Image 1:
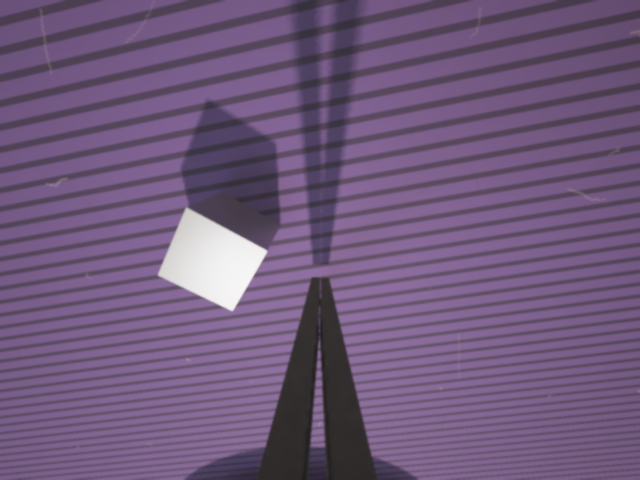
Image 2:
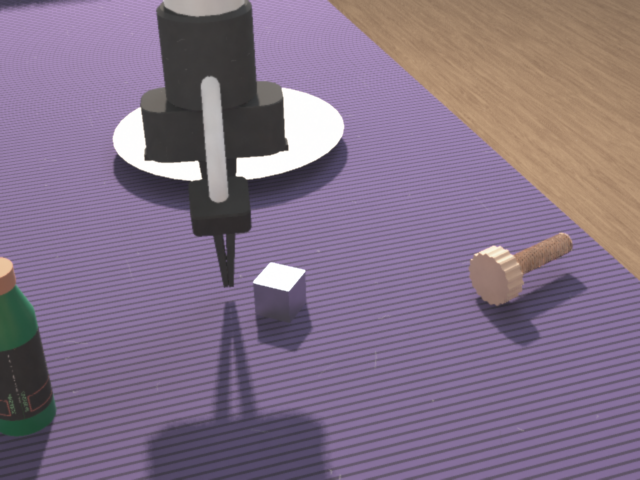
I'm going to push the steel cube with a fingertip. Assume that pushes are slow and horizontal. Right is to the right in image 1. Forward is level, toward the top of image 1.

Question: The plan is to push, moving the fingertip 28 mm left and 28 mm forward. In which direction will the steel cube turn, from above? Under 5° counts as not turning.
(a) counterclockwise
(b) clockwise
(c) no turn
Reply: a

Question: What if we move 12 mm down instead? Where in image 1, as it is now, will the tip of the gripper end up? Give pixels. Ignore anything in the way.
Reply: (320, 282)
